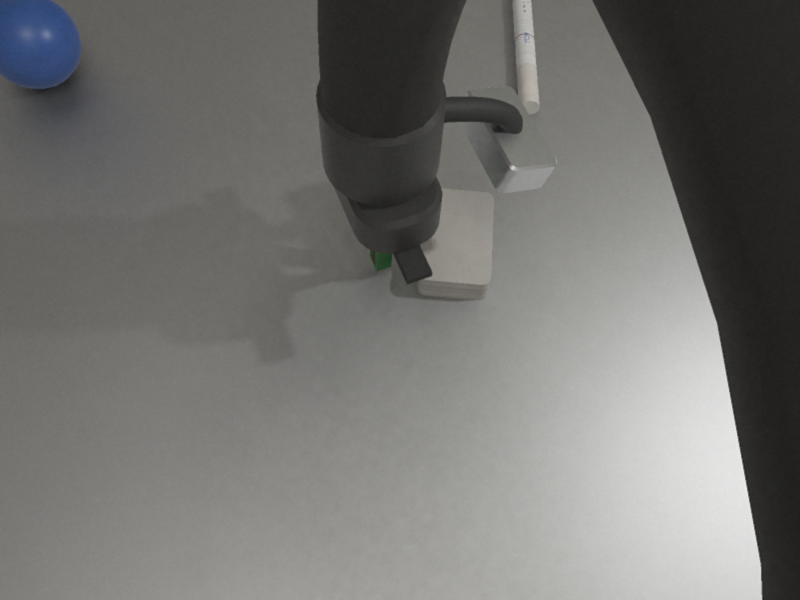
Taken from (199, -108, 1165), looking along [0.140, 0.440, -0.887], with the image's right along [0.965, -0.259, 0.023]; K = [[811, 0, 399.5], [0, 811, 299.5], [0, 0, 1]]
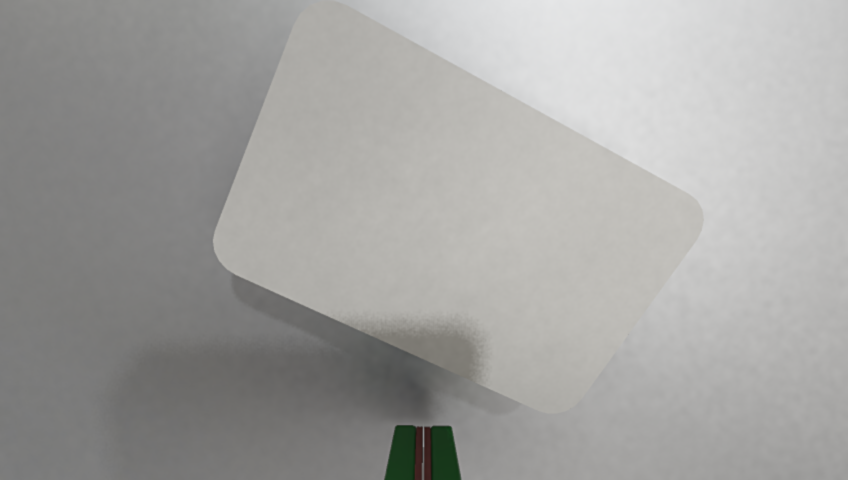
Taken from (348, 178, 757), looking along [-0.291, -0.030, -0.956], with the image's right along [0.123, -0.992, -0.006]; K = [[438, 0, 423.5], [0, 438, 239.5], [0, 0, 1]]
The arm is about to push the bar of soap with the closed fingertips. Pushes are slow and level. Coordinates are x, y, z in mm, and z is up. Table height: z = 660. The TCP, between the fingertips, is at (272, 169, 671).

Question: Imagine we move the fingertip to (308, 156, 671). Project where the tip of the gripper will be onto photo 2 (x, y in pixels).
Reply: (507, 314)

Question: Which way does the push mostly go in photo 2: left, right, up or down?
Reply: up

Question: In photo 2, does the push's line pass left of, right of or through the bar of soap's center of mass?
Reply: Right of it

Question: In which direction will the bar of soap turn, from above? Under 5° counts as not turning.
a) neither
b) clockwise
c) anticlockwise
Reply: c
